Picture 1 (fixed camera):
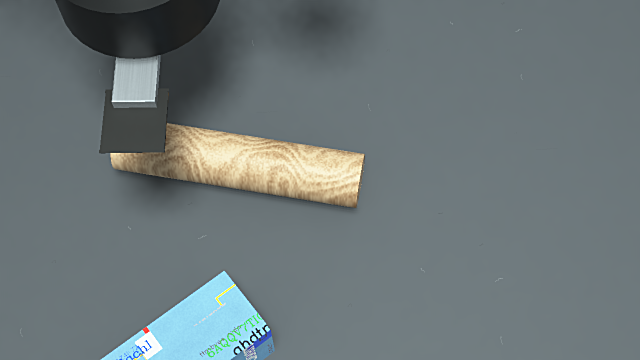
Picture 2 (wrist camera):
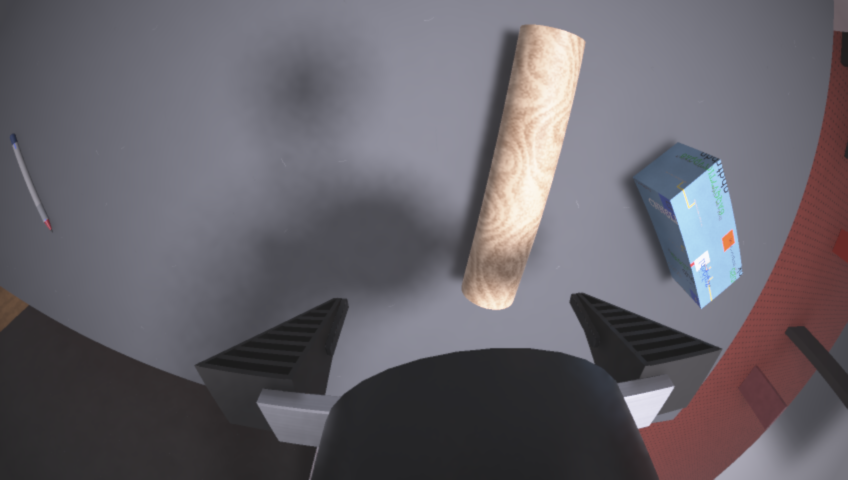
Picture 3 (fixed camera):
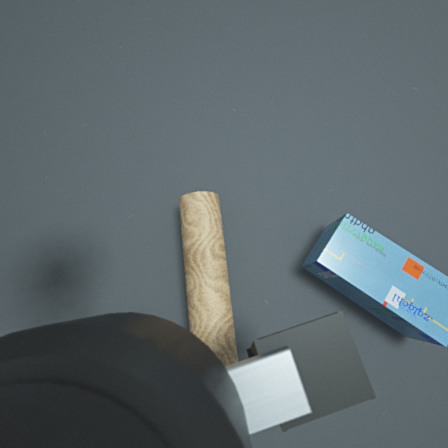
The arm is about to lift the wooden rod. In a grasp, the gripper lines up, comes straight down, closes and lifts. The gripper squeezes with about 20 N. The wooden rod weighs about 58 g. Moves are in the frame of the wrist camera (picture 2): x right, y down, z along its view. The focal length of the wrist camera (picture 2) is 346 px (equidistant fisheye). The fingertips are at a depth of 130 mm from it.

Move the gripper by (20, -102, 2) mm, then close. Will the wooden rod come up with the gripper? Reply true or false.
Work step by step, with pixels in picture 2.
Open fingertips: (400, 57) and (595, 66)
Their height above the table: 17 mm
Way in: clear.
The fingers overlap it by 13 mm from their tips.
Width at the pads: 29 mm
Once gripped, the pads press on it about 5° from head-on.
Weight: about 58 g
Center of mass: (521, 174), 55 mm horizontally from the middle of where it's gripped
The pads can hold that.
Answer: true
